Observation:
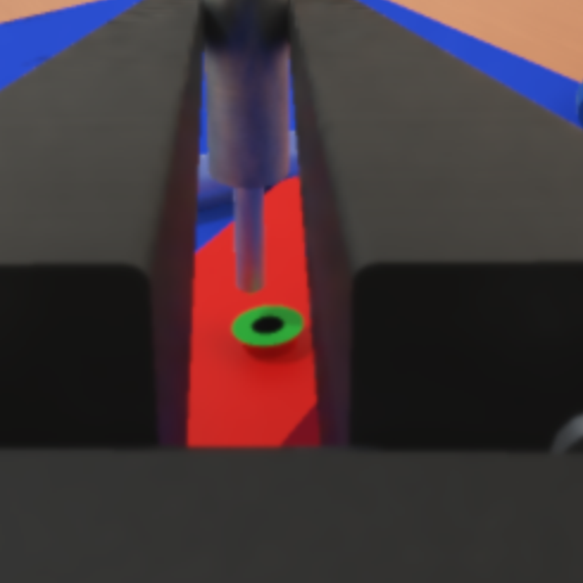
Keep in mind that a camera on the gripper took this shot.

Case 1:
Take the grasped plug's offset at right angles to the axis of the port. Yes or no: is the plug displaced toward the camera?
No

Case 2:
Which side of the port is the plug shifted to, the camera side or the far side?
The far side, 3.2 mm.

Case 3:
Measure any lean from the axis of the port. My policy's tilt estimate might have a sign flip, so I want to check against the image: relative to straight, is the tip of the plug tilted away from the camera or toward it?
The tip is tilted away from the camera.

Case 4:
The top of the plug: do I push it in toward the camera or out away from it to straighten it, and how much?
Out away from the camera, 4 degrees

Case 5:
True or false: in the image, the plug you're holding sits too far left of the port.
True

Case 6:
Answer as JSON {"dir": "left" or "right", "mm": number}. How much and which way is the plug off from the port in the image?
{"dir": "left", "mm": 1.6}

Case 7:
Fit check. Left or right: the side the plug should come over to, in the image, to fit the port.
Right

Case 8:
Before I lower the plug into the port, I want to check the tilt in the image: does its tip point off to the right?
No

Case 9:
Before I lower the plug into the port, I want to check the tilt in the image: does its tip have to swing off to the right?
Yes
